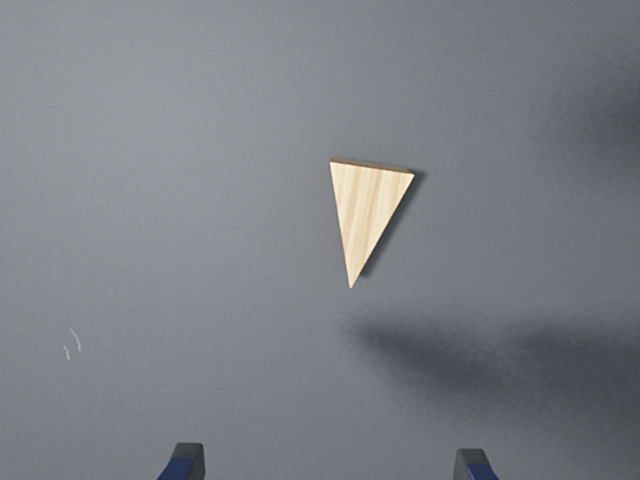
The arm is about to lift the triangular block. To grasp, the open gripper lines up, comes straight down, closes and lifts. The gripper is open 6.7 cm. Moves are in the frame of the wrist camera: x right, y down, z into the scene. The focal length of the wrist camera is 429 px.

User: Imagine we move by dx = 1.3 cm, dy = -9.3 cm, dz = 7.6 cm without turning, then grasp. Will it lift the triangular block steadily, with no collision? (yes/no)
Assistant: yes
